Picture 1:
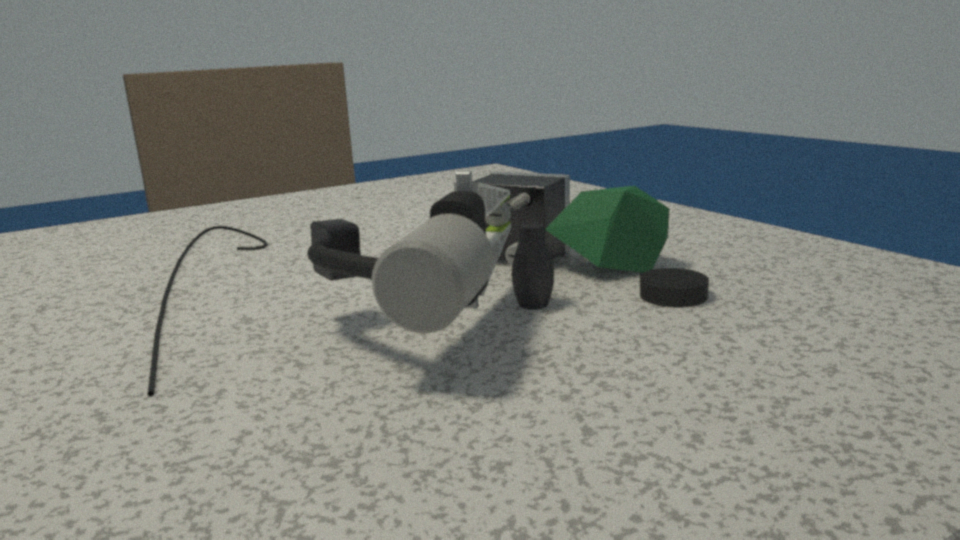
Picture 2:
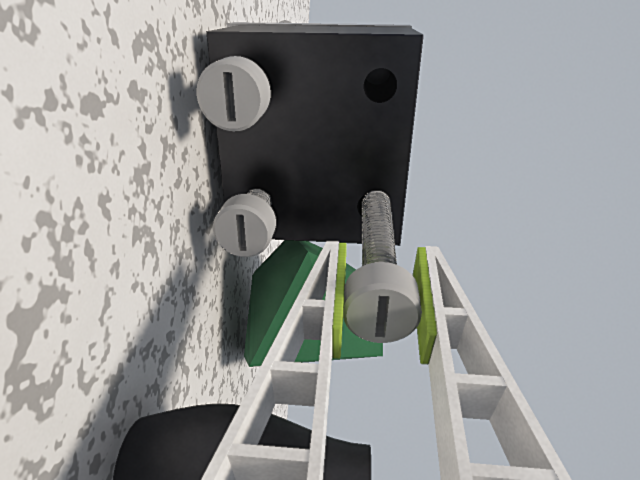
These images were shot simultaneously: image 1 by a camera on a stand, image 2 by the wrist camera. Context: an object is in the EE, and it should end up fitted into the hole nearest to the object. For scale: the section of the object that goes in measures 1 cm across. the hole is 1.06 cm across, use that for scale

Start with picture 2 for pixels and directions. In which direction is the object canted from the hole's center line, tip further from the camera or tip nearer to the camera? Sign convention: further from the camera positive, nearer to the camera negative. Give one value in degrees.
-3

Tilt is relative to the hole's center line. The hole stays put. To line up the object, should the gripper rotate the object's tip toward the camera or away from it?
Rotate the tip 3° away from the camera.

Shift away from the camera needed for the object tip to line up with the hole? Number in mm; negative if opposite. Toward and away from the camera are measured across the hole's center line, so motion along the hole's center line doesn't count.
1.7

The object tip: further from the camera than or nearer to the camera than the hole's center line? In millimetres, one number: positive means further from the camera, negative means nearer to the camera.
-1.7
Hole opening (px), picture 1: (527, 200)
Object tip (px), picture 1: (524, 198)
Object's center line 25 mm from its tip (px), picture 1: (512, 204)
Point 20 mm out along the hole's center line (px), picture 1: (516, 205)
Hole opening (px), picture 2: (371, 206)
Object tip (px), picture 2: (376, 202)
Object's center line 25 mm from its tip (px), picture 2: (378, 239)
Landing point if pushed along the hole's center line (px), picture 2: (376, 202)
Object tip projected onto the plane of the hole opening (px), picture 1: (525, 198)

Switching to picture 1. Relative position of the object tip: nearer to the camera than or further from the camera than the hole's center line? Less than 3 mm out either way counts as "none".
none

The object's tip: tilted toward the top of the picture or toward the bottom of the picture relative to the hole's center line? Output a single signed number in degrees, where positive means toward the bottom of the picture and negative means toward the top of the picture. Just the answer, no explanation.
-1
